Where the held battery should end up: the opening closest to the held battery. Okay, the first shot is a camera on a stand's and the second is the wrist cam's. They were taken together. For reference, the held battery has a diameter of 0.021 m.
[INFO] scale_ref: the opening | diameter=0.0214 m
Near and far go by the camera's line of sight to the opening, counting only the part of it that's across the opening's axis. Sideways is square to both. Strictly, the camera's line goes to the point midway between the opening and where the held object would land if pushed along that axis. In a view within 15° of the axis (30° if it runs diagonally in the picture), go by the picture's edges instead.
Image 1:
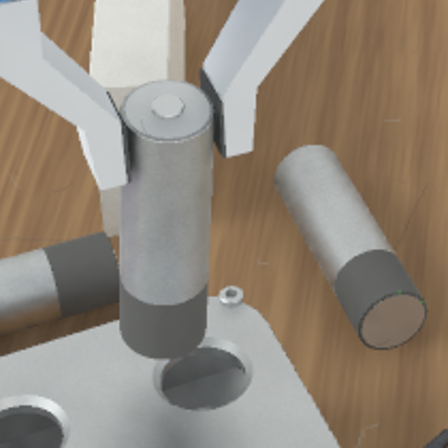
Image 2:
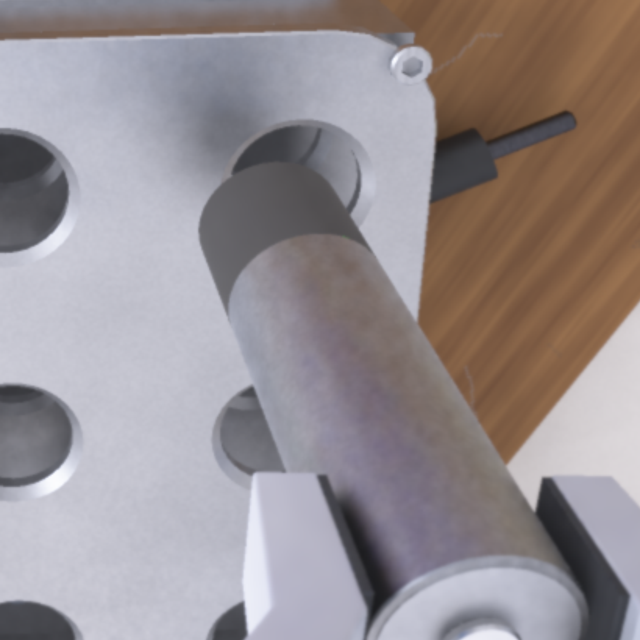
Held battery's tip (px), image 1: (163, 327)
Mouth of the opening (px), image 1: (202, 373)
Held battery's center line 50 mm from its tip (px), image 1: (166, 175)
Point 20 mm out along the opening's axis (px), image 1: (197, 313)
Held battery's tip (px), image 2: (269, 223)
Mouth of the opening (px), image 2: (297, 191)
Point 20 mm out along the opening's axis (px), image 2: (330, 252)
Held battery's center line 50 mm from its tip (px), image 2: (395, 478)
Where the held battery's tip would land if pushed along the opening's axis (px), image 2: (247, 176)
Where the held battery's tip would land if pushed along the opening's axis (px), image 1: (167, 375)

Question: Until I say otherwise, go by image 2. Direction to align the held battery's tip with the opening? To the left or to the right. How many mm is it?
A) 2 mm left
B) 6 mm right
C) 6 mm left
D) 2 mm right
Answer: B

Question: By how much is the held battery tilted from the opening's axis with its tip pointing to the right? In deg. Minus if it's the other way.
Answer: -1

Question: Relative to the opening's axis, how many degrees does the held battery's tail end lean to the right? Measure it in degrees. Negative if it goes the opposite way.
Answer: 1

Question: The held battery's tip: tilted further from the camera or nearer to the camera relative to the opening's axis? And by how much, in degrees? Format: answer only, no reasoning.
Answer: Nearer, 6 deg

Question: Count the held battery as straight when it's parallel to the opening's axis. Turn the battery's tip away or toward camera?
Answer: away

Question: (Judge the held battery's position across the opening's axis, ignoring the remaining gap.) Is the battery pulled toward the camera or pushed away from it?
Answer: pulled

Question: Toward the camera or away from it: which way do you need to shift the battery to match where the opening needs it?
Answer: Away
